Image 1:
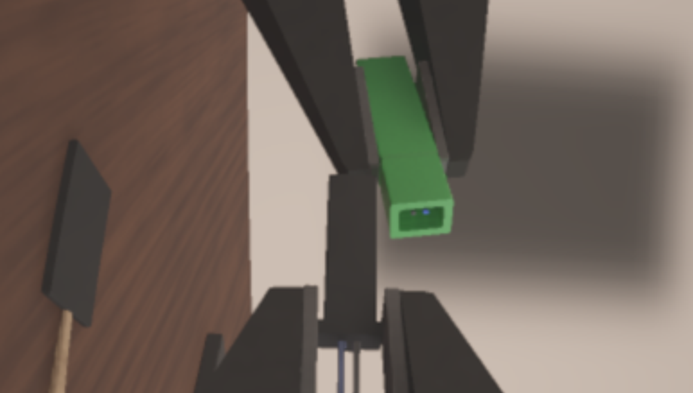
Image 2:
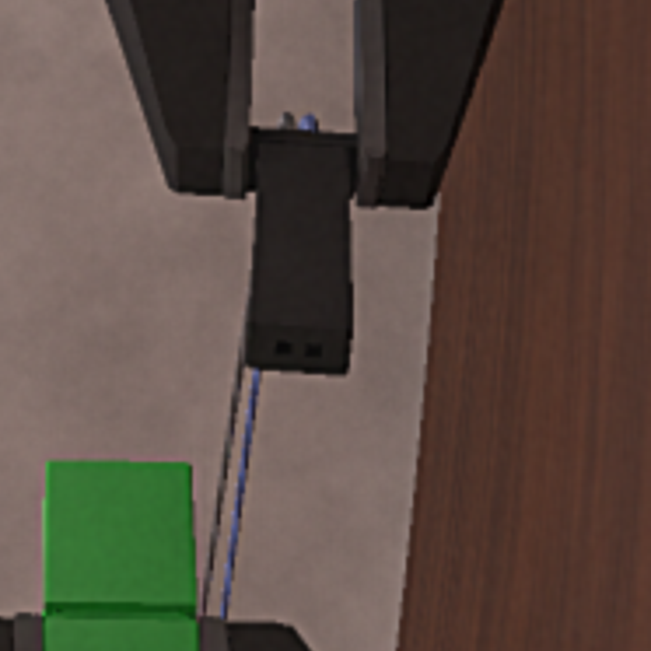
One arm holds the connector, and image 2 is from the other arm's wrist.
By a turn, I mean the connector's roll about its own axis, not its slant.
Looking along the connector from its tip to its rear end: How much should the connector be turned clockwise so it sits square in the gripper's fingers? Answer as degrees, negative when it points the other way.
0
